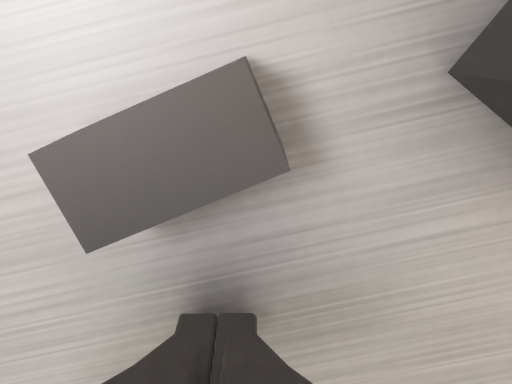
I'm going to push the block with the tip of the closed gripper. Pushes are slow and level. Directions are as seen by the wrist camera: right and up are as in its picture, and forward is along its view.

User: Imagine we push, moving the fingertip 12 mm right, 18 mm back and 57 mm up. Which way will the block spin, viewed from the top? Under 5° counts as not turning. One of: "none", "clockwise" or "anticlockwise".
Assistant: anticlockwise
